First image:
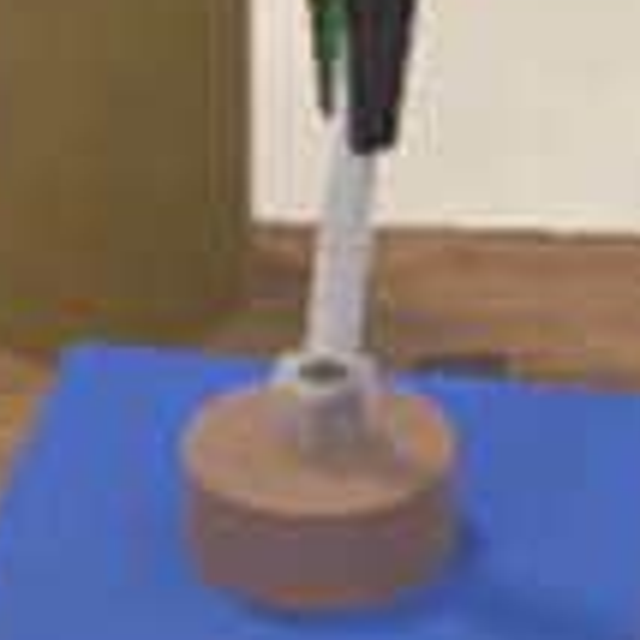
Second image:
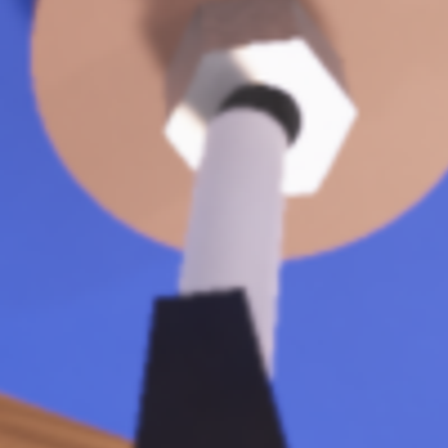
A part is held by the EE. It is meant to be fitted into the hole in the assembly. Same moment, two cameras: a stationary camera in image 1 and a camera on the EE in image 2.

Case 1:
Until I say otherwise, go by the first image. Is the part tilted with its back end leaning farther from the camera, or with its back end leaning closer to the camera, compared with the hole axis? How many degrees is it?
5 degrees farther

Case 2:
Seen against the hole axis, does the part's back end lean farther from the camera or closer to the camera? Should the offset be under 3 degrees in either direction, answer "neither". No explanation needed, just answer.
Farther

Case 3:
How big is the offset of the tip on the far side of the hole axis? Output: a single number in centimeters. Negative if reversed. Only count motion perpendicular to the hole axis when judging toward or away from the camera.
0.1

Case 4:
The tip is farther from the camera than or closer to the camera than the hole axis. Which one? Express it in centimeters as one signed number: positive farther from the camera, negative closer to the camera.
0.1

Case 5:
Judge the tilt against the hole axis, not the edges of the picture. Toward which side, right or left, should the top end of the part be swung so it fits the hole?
left

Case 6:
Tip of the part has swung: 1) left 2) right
1
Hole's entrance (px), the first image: (322, 371)
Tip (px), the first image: (333, 343)
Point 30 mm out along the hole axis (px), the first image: (323, 170)
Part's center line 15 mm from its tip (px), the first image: (344, 239)
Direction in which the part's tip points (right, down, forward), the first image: [-0.12, 0.96, 0.27]
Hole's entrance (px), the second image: (260, 122)
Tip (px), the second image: (243, 148)
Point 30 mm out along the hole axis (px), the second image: (292, 321)
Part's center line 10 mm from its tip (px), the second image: (236, 217)
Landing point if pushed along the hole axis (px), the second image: (240, 125)
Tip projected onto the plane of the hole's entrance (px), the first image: (333, 369)
